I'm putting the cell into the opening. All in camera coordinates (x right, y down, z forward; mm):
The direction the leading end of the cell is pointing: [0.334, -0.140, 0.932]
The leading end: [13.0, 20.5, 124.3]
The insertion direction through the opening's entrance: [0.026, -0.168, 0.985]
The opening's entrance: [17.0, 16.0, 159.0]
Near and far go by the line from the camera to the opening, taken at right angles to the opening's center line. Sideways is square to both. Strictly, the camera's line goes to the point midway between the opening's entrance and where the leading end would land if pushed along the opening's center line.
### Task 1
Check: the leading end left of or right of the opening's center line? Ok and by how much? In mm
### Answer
2.7 mm left

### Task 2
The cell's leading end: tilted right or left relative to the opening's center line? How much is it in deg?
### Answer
17° right

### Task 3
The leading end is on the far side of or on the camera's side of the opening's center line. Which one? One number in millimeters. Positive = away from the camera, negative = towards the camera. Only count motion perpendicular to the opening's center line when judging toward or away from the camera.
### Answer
-2.2

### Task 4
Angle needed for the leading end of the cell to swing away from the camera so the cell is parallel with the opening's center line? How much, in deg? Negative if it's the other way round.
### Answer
-6
